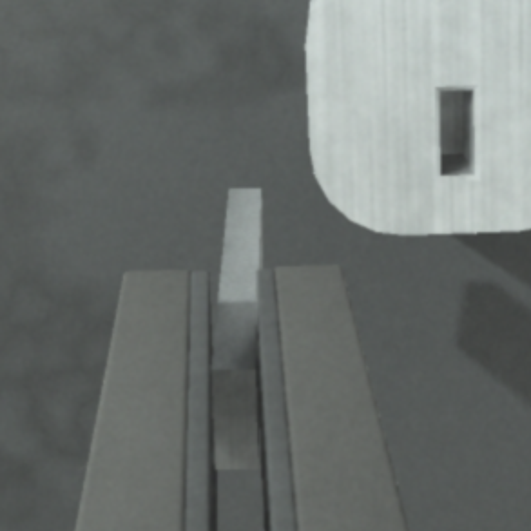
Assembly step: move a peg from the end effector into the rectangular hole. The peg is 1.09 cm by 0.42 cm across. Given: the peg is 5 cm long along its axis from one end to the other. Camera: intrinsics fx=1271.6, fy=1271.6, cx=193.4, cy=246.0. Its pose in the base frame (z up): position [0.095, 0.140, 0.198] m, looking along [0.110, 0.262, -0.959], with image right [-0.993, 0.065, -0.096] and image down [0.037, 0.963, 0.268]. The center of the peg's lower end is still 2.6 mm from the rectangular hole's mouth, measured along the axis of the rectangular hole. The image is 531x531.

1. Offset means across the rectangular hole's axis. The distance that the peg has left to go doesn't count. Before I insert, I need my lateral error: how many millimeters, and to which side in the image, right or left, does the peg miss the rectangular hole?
27.0 mm, left
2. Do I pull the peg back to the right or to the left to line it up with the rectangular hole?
right
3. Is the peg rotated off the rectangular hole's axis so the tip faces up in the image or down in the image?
Up
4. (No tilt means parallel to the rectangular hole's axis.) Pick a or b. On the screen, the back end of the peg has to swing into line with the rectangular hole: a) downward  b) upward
b
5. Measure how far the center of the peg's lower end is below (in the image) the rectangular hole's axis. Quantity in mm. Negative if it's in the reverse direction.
12.5
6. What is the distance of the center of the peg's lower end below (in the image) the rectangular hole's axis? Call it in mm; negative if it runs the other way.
12.5
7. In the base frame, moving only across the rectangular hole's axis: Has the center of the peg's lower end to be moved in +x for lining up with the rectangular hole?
No
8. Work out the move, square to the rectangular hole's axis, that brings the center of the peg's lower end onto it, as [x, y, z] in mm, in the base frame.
[-27.7, -10.7, 0.0]
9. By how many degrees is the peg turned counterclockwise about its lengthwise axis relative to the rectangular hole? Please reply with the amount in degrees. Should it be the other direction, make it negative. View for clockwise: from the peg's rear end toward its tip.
-2
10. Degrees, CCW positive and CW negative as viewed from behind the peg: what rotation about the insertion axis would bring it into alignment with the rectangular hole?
2°
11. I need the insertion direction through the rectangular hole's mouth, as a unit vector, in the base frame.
[0.00, 0.00, -1.00]
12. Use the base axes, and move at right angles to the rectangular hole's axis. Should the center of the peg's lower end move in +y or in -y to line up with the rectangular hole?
-y
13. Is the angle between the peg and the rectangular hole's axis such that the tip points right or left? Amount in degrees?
Left, 2°
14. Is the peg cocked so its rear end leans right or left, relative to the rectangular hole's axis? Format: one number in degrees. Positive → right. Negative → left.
2
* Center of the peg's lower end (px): [246, 227]
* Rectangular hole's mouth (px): [457, 134]
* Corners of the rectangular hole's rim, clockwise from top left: [439, 91], [474, 89], [475, 175], [440, 177]
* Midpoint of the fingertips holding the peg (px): [235, 367]
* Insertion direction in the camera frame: [0.10, -0.27, 0.96]
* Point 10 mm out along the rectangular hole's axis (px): [466, 149]
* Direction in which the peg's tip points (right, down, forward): [0.06, -0.38, 0.92]
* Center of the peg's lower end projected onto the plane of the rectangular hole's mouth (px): [247, 222]
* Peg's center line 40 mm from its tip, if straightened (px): [223, 327]
